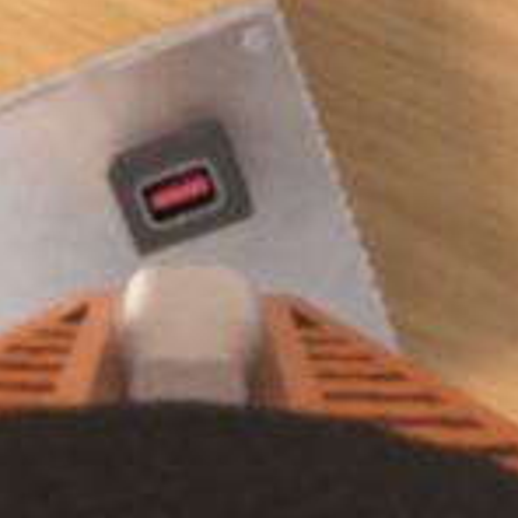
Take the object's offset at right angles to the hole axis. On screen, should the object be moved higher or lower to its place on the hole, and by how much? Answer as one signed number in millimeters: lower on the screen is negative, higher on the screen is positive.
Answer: +5.3 mm

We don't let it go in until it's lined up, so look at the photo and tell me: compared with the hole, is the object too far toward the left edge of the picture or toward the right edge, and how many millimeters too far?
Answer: Toward the right edge, 1.8 mm

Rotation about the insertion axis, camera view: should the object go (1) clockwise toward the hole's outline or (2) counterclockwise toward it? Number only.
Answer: 2
